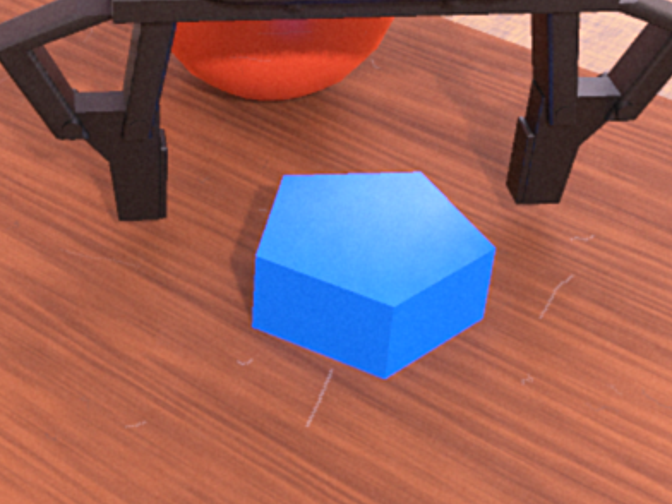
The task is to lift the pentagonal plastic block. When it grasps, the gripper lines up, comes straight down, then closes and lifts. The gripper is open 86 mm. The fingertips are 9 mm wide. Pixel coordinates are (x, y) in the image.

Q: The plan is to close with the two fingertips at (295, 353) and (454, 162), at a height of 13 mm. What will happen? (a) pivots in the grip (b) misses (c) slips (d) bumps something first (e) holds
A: e
